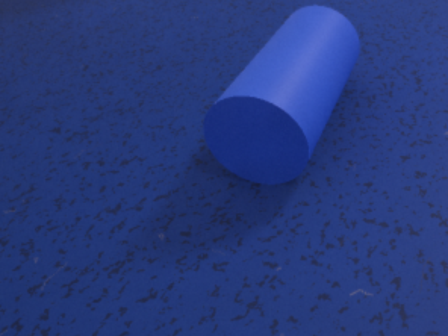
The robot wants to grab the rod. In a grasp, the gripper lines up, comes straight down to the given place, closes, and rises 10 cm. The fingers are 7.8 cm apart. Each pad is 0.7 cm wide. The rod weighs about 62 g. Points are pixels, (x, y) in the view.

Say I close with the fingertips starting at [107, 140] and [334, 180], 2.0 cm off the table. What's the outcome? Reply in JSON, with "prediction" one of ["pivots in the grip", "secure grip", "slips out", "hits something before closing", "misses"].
{"prediction": "misses"}
